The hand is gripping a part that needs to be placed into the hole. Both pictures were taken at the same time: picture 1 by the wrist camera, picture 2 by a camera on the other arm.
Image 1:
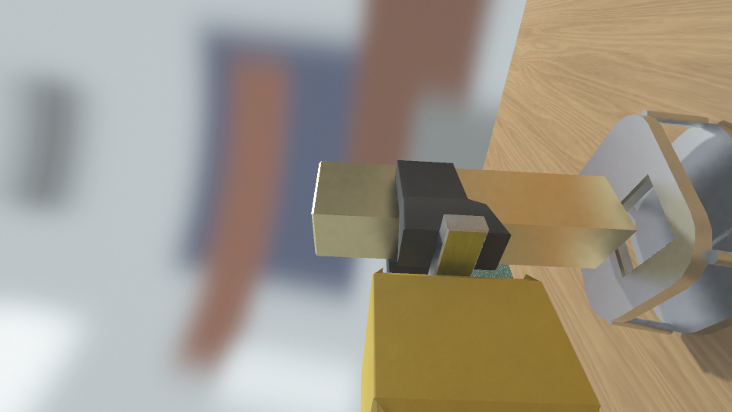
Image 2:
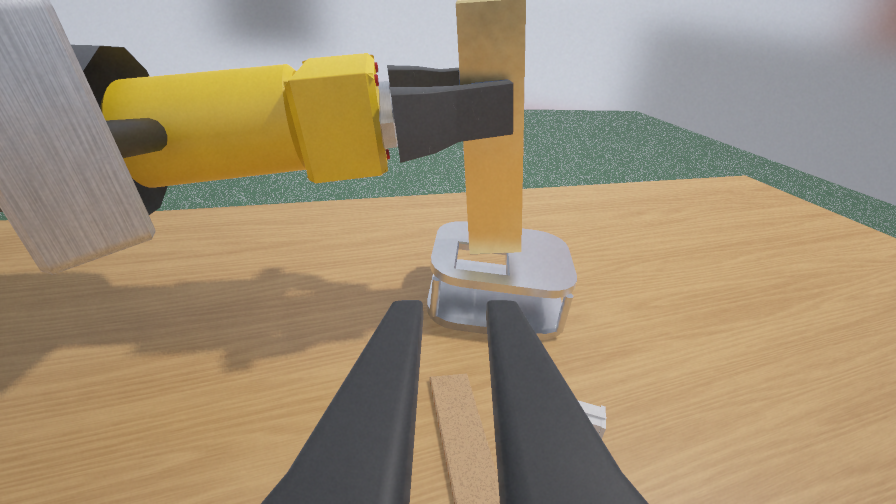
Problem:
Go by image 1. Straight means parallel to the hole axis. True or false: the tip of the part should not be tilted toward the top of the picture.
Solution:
True
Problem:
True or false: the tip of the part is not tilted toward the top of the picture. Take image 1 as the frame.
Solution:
False
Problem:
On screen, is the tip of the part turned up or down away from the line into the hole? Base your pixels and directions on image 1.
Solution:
up
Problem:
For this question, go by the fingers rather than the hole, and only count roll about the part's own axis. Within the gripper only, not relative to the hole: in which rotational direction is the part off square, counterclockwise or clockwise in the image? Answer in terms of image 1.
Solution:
Clockwise
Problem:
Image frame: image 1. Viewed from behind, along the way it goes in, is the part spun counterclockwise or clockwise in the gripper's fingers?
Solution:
clockwise
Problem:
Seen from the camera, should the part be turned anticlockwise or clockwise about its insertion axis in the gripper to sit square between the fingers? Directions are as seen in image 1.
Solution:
Anticlockwise
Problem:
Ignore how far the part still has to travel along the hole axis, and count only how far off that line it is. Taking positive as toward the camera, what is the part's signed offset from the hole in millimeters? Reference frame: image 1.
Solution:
-9.5 mm
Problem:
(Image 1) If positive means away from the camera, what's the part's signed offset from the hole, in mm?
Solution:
+9.5 mm
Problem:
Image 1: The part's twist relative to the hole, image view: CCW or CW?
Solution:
CCW
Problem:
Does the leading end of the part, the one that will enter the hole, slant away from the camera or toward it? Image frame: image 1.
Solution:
away
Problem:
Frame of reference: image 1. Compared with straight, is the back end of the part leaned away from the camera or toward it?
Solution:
Toward the camera
